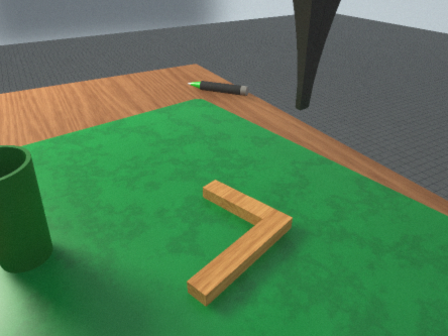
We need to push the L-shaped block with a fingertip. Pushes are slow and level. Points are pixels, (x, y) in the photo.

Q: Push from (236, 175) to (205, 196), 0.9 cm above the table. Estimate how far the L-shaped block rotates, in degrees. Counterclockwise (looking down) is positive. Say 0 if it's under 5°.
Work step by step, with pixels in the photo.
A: In the photo, it goes mostly left.
The center of mass is at (241, 230).
The push's line passes above the center of mass.
Pushing left, above the center of mass, turns it counterclockwise.
Answer: 18
